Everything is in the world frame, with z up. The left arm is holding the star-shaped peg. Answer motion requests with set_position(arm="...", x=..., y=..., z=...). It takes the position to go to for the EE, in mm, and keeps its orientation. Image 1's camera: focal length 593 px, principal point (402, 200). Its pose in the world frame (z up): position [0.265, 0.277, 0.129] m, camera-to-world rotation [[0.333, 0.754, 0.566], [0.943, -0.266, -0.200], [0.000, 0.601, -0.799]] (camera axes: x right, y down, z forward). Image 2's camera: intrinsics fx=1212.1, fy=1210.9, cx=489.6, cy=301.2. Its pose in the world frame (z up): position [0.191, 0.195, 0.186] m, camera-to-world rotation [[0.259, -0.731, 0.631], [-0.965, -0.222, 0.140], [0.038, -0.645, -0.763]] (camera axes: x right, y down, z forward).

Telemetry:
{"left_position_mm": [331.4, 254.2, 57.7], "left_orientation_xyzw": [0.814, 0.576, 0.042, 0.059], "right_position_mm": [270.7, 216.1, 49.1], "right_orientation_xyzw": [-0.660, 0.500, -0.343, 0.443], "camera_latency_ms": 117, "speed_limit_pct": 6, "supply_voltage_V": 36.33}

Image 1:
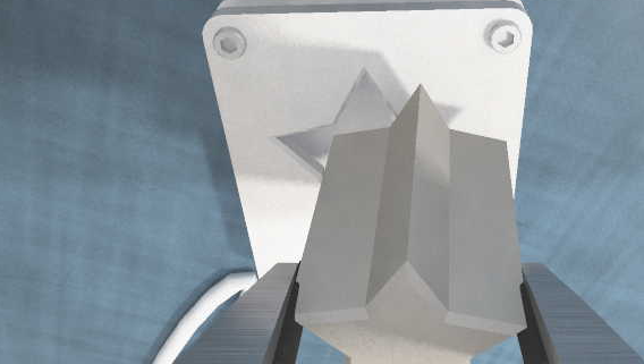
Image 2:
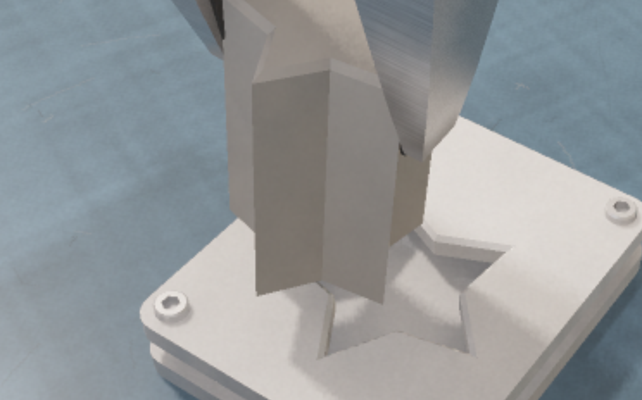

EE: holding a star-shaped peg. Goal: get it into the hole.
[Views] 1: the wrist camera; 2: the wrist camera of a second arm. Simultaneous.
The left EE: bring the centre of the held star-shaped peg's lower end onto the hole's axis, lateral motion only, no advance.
set_position(arm="left", x=334.1, y=241.5, z=57.7)
